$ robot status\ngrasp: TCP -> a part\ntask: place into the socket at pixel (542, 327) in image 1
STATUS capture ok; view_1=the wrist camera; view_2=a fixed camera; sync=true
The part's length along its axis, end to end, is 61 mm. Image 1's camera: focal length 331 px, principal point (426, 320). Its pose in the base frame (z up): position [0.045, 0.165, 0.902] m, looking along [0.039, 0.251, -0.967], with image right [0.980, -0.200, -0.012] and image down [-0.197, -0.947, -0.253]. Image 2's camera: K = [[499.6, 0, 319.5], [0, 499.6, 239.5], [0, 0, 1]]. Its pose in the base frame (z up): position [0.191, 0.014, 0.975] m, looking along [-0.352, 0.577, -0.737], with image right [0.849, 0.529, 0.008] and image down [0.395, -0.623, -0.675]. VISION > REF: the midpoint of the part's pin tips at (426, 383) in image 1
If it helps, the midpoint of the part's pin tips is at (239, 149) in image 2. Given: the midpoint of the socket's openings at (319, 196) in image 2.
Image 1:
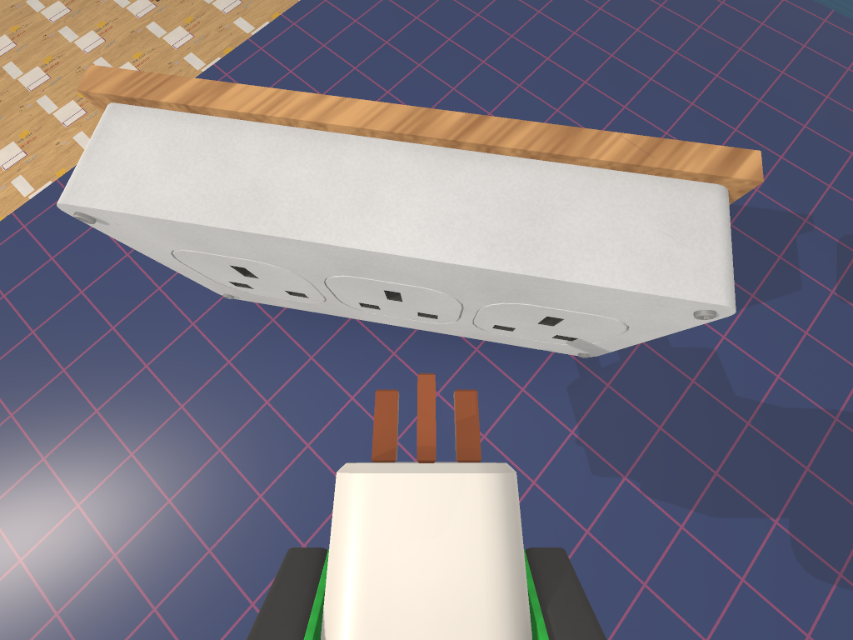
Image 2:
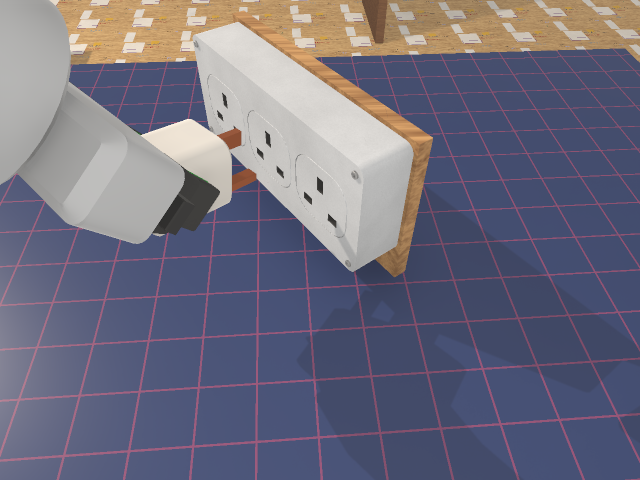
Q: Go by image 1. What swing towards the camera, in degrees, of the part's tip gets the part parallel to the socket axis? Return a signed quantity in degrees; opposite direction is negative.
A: 7

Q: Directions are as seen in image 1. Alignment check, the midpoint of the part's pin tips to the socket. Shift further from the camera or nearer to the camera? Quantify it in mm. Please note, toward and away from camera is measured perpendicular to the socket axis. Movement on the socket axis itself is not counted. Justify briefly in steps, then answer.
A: Image 1: tip at (426, 383), socket at (542, 327)
Image 2: tip at (239, 149), socket at (319, 196)
Let g be the gap along the axis, d the offset away from image 1's camera, and s the offset to the right in image 1
s ≈ -30.9 mm
In image 1 it looks 17.0 mm out along the axis: 0.96 g + 0.27 d + 0.04 s = 17.0
In image 2 it looks -40.5 mm across the axis (down is positive): 0.76 d + 0.64 s = -40.5
Solving: g = 26.7 mm, d = -27.3 mm
Answer: further, 27.3 mm

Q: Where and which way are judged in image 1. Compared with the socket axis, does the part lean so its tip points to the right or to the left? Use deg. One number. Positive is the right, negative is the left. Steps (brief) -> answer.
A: Tip at (426, 383)
50 mm back along its center line: (426, 633)
If it were straight, that would be at (387, 610)
The difference has a component of 45.7 px to the right
At about 4.8 px/mm, that's 45.7 / 4.8 = 9.5 mm
Its rear end leans asin(9.5 / 50) = 11° that way, so its tip points to the left
Answer: -11
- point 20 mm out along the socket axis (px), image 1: (537, 387)
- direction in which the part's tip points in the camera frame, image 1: [0.00, -0.92, 0.39]
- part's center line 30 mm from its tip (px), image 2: (191, 169)
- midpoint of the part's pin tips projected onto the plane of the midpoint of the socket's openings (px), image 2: (281, 131)
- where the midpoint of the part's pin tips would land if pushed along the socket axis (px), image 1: (442, 288)
